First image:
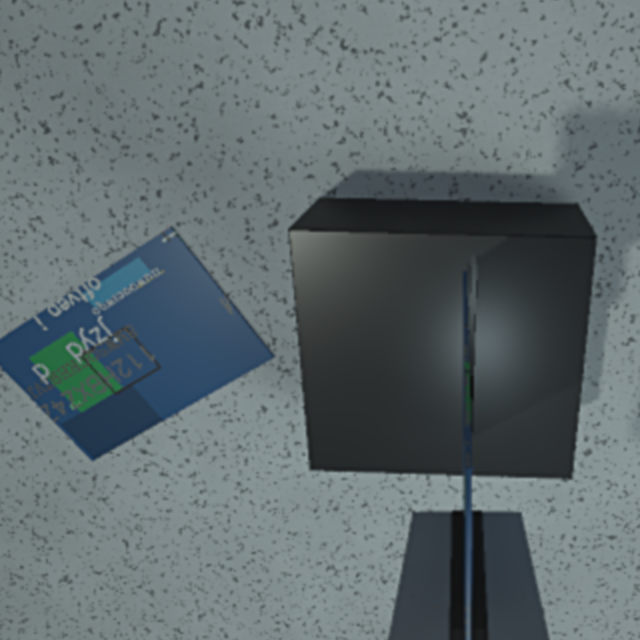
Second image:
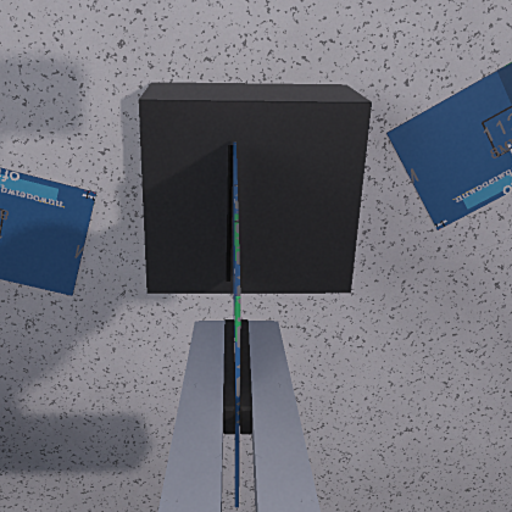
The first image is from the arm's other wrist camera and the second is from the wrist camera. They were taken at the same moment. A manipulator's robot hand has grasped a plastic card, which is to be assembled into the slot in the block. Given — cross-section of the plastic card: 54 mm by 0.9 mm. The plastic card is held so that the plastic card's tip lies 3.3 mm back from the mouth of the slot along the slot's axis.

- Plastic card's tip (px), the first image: [464, 364]
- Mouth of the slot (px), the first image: [471, 349]
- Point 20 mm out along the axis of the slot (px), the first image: [470, 385]
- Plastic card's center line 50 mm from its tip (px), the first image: [466, 474]
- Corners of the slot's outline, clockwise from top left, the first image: [470, 256], [477, 257], [472, 431], [466, 431]
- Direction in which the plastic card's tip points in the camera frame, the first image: [0.00, -0.35, 0.94]
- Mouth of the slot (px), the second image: [229, 216]
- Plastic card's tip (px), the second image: [234, 213]
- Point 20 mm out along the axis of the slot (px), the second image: [230, 242]
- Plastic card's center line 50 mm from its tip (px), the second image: [235, 299]
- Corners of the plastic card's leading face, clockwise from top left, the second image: [233, 145], [236, 145], [235, 274], [233, 274]
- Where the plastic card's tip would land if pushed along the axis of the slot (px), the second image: [234, 209]
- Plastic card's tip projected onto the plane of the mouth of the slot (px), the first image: [465, 358]

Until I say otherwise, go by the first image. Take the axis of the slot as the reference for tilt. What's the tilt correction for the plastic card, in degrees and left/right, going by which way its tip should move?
2° right

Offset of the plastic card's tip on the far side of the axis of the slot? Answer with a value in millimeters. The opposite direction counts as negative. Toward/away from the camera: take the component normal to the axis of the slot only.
3

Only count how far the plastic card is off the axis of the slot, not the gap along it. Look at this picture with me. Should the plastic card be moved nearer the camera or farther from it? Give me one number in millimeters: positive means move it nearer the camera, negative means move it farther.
+3 mm

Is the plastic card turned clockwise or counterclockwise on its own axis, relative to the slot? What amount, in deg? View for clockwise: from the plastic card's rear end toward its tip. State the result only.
Counterclockwise, 1°

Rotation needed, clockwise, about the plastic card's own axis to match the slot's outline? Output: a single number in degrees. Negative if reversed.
1

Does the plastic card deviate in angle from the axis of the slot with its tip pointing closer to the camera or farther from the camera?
Farther

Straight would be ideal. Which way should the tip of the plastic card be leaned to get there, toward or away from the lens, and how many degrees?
Toward the lens, 2°

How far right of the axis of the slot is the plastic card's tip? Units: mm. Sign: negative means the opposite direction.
-2

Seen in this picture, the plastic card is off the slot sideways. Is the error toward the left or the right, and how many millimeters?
Toward the left, 2 mm
